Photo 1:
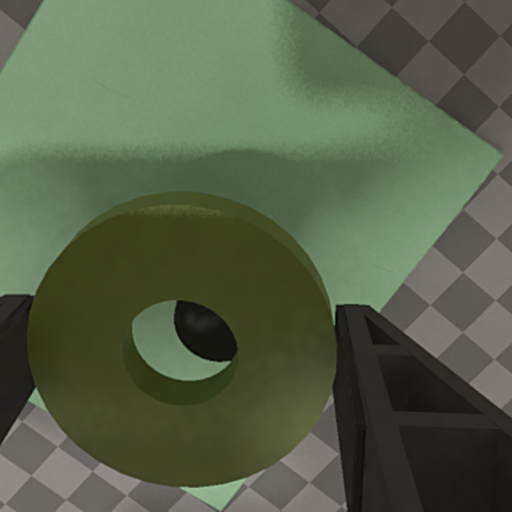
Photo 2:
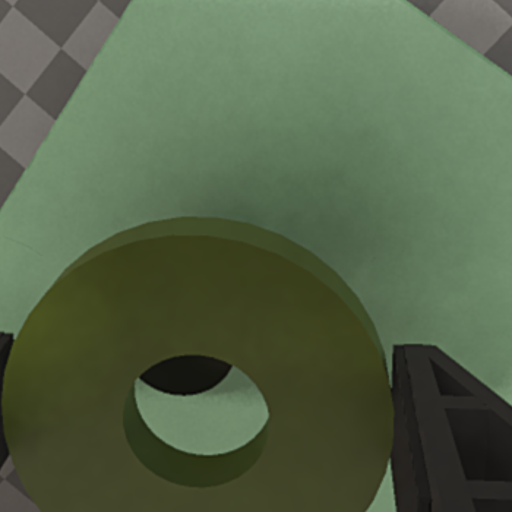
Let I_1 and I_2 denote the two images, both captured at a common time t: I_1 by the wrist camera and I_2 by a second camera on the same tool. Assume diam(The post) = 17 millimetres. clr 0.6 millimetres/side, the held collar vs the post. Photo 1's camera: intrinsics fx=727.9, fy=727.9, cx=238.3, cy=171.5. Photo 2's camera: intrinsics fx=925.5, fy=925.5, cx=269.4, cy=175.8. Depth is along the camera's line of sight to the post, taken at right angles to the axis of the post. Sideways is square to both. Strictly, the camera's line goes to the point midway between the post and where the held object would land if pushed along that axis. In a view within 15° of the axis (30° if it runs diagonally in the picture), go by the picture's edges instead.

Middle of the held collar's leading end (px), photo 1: (186, 331)
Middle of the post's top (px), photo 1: (220, 319)
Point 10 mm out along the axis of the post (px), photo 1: (220, 346)
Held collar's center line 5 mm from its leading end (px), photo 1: (182, 345)
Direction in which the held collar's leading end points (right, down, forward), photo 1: [0.06, -0.25, 0.97]
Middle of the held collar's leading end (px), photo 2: (203, 392)
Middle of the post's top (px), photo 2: (177, 341)
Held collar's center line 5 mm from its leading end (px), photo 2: (198, 411)
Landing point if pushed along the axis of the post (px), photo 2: (217, 360)
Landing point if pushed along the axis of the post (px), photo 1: (189, 306)
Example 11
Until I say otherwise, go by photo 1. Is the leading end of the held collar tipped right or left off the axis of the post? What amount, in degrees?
4° right
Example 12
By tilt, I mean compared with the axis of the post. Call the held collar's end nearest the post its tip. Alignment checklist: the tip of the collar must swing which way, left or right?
left
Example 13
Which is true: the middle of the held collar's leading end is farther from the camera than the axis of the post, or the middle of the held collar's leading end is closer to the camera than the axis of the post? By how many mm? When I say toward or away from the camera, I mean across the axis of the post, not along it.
2 mm closer
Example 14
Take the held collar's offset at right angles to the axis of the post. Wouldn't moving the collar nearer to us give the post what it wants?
No
